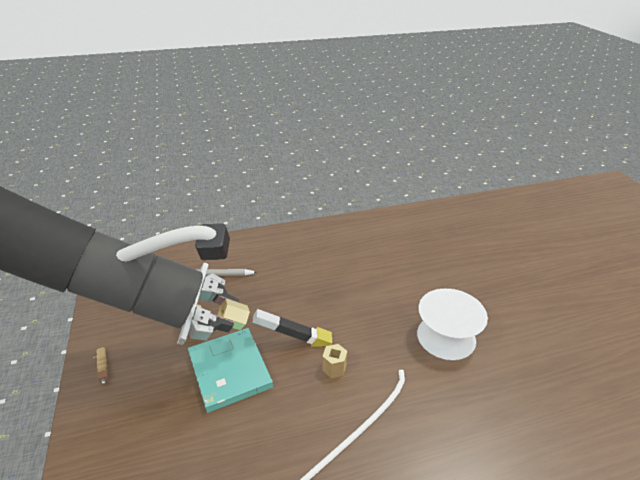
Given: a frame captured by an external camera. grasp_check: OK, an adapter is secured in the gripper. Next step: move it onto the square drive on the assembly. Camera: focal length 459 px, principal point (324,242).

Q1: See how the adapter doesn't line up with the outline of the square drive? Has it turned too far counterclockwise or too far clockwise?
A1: clockwise
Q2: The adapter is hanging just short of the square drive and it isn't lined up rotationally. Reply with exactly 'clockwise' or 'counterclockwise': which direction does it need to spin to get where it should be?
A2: counterclockwise
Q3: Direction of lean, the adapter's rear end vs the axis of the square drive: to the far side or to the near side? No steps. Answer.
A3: Near side
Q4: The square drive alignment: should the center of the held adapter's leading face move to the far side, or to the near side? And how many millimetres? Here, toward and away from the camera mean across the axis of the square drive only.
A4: Can't tell exactly from this view: probably between 3 mm to the near side and 17 mm to the far side. A closer look or another angle would help.
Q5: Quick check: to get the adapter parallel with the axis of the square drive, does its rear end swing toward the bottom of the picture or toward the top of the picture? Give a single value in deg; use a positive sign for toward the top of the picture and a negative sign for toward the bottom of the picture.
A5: 2.0
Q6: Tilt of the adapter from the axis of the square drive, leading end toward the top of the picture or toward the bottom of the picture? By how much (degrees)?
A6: Up, 2.0°
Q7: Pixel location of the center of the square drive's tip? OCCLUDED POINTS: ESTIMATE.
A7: (255,315)
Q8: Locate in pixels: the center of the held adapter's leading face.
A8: (243,317)
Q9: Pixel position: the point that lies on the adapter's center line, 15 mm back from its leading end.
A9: (232,314)
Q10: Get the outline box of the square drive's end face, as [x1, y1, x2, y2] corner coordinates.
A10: [252, 308, 257, 322]
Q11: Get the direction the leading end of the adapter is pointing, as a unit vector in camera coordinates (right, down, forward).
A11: [0.83, 0.35, 0.44]
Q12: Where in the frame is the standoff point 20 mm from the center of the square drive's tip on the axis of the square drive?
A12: (240,310)
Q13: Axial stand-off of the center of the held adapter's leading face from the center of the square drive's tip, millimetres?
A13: 14 mm
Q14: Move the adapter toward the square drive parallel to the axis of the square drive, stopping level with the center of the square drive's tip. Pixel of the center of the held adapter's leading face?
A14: (254,321)
